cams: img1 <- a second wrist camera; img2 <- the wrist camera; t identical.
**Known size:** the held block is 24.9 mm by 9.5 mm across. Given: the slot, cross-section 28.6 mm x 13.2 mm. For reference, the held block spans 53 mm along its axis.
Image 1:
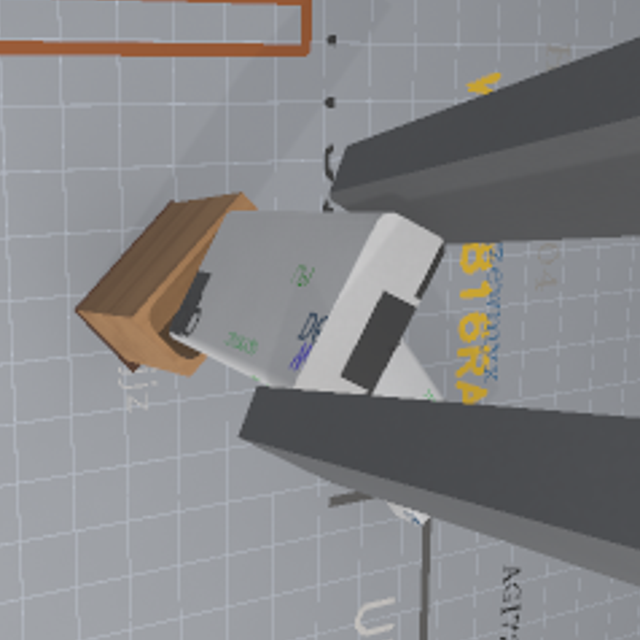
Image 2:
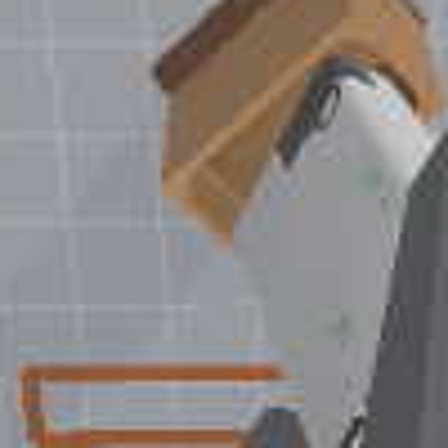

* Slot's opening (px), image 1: (216, 284)
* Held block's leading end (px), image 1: (220, 282)
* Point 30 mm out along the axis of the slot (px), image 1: (312, 287)
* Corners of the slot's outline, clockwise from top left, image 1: (242, 202), (288, 252), (190, 367), (141, 317)
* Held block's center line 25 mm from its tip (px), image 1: (276, 296)
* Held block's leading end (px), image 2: (312, 162)
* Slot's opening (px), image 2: (302, 147)
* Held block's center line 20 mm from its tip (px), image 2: (349, 231)
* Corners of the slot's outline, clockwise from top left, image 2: (175, 188), (352, 27), (430, 105), (255, 258)
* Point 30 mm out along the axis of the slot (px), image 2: (311, 270)
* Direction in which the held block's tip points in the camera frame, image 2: [-0.27, -0.42, 0.87]
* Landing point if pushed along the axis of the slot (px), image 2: (311, 150)
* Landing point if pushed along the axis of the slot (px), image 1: (211, 282)
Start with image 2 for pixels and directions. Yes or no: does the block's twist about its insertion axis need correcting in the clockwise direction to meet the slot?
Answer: Yes
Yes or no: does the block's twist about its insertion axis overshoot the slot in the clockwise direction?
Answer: No
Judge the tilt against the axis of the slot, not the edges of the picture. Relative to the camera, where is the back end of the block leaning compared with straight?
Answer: Toward the camera
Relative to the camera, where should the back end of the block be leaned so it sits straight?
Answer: Away from the camera
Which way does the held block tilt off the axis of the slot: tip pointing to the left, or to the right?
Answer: Left
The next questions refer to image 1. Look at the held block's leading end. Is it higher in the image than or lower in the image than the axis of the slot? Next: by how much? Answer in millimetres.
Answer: 0 mm
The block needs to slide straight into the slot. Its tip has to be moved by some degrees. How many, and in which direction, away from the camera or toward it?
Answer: 9 degrees, toward the camera.
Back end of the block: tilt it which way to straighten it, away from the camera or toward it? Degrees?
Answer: Away from the camera, 9°
